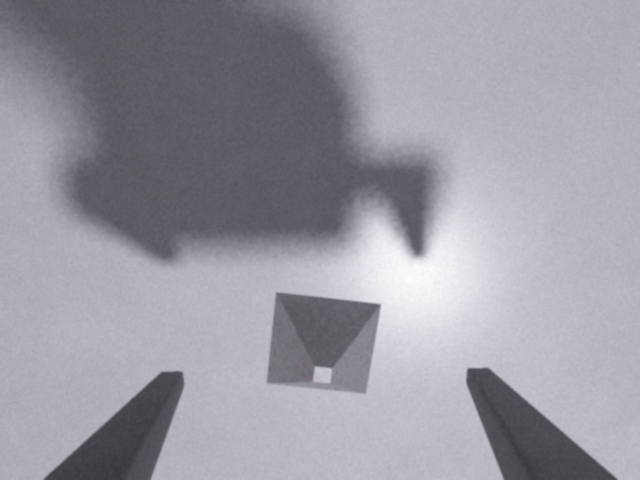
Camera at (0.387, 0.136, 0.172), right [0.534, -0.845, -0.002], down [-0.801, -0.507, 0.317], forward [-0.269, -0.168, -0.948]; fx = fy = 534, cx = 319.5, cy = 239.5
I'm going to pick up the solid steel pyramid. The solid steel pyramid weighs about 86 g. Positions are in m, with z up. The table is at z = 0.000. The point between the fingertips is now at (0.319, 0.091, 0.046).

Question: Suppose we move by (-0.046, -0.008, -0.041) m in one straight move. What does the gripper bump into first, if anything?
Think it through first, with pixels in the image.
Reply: Path of the gripper's tip: (324, 377) to (275, 415)
Height above the table: 0.046 m to 0.005 m
Nothing is in the way.
Answer: Nothing

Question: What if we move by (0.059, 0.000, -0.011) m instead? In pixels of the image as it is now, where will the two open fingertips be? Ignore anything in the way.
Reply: (299, 189) and (593, 185)

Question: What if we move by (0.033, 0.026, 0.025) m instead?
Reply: (115, 270) and (493, 265)
